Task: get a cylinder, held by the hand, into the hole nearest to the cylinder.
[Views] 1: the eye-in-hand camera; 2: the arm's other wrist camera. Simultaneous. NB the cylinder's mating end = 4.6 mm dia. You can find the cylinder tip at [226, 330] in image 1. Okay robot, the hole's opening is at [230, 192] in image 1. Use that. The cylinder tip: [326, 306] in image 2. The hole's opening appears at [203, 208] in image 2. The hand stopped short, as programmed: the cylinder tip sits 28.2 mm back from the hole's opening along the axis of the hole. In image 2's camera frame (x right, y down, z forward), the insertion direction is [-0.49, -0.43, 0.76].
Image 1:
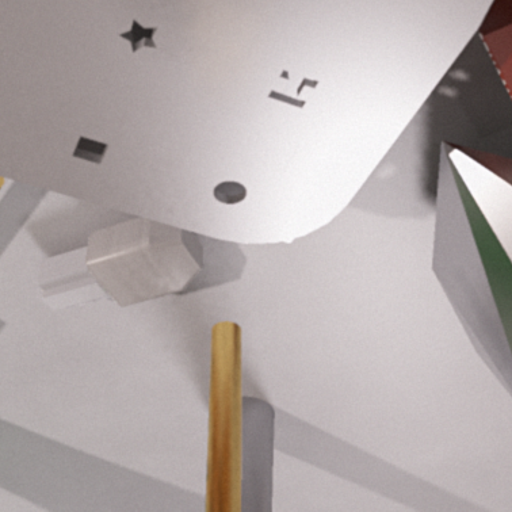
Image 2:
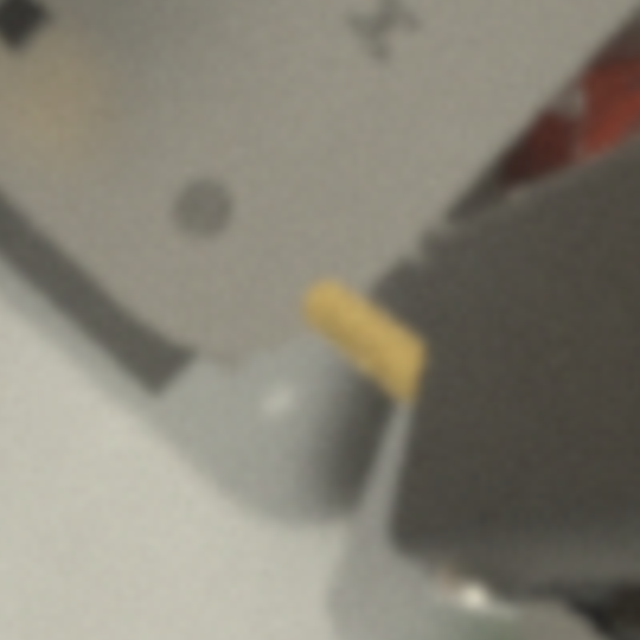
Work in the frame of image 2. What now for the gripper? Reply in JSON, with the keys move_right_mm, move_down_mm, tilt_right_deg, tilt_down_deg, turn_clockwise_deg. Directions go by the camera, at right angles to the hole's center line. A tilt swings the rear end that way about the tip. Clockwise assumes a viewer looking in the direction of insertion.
{"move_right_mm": 0.3, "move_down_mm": -0.2, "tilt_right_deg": 0, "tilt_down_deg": 0, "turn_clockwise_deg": 0}
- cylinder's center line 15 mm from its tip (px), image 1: [224, 423]
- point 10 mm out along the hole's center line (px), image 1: [229, 236]
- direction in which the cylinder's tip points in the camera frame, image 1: [0.01, -0.65, 0.76]
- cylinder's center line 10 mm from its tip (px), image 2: [379, 346]
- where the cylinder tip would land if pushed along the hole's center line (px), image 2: [200, 210]
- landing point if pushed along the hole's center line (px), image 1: [228, 193]
